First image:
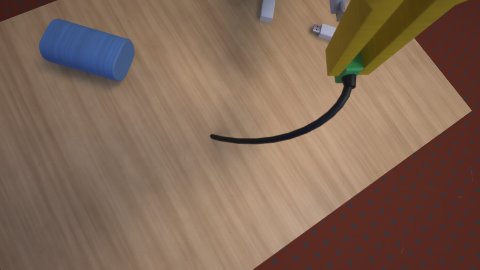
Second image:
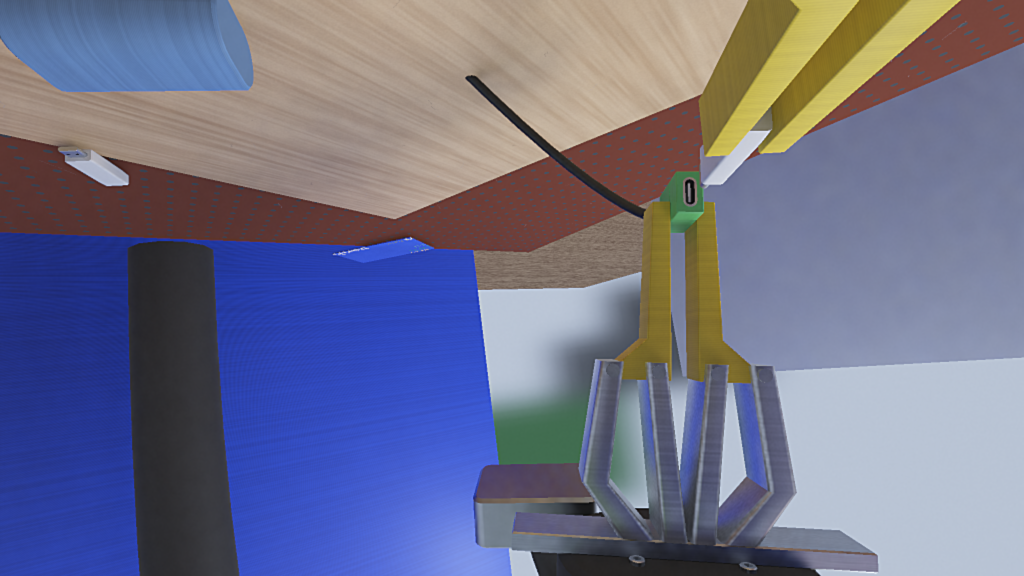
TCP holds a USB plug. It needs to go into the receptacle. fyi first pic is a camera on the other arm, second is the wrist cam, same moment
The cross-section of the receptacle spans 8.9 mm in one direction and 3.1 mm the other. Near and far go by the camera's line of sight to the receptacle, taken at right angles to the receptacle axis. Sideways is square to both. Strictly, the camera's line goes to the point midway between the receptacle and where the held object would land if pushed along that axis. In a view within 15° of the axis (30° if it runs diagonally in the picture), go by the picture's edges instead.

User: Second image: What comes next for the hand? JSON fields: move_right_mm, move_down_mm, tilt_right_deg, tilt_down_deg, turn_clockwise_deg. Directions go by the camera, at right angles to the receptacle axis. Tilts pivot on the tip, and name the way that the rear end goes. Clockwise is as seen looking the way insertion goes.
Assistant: {"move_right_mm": 0.0, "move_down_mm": -0.2, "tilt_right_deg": 0, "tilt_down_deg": 0, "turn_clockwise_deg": 0}
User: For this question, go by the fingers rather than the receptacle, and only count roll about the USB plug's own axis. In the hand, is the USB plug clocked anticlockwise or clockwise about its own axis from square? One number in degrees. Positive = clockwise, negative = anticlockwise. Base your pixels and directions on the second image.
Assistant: 3
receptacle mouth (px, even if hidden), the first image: (343, 37)
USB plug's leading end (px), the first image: (340, 16)
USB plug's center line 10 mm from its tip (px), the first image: (338, 2)
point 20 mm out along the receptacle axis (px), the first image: (339, 7)
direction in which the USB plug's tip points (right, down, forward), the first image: [0.00, 0.97, -0.25]
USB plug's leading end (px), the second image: (703, 175)
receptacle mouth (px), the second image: (689, 191)
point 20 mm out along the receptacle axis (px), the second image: (710, 166)
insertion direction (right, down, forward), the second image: [0.08, 0.17, 0.98]
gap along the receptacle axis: 13.5 mm
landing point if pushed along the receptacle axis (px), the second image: (690, 192)
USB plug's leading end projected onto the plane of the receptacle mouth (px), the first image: (343, 37)
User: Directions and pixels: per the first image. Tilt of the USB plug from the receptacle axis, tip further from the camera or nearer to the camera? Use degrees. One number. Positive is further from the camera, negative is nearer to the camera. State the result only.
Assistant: 0
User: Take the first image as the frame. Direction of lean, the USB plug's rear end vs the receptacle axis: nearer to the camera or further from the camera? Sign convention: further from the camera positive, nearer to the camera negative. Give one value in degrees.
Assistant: 0
